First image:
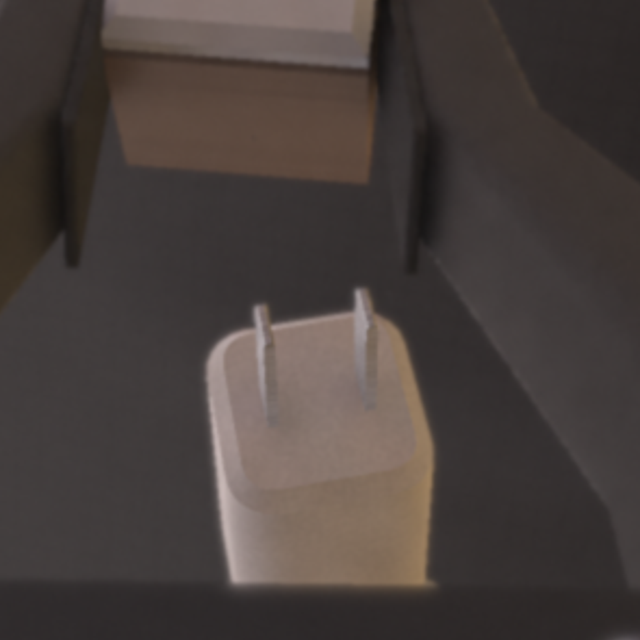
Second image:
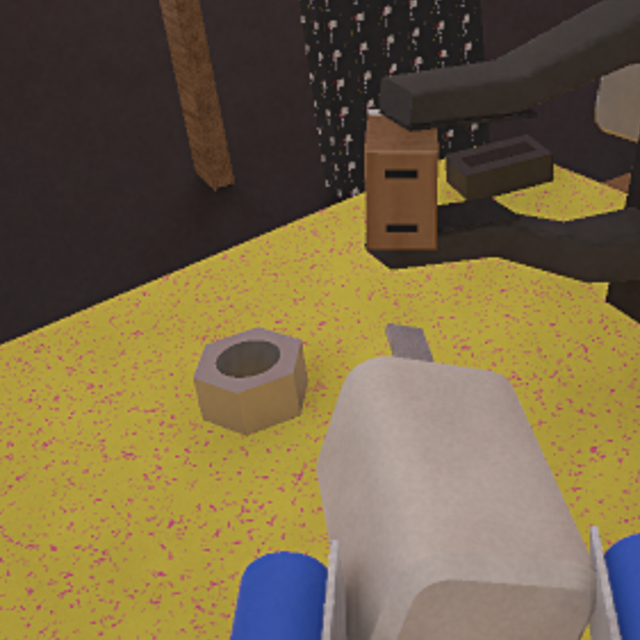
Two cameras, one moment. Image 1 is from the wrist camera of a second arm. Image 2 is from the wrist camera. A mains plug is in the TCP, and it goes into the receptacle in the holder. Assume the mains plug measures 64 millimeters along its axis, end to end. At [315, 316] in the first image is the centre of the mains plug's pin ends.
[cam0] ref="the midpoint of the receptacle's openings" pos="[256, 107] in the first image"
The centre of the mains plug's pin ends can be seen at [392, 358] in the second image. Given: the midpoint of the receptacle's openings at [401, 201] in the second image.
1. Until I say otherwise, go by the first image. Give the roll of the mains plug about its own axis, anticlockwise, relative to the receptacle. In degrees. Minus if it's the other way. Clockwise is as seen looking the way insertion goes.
-17
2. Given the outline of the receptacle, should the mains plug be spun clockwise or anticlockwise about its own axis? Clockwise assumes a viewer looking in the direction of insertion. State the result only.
Anticlockwise
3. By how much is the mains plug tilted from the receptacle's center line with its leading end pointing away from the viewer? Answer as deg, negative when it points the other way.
+11
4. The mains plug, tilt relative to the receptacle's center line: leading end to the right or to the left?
Right
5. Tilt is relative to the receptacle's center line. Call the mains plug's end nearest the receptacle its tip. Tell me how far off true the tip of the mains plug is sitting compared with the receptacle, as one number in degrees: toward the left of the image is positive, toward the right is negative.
-2°
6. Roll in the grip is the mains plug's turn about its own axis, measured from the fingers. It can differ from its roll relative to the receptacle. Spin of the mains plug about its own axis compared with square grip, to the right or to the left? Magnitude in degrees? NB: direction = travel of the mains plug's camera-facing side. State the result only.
Right, 21°
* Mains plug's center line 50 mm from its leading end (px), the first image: [319, 520]
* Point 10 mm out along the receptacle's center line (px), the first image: [261, 157]
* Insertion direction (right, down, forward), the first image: [-0.04, -0.56, -0.83]
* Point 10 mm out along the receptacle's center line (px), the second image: [400, 224]
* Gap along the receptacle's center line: 51.0 mm
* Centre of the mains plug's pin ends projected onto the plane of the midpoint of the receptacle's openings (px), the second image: [396, 220]
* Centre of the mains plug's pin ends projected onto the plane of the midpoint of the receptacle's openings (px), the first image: [303, 102]
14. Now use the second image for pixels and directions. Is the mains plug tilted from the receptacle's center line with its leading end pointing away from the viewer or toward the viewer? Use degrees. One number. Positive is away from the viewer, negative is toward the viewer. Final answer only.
0
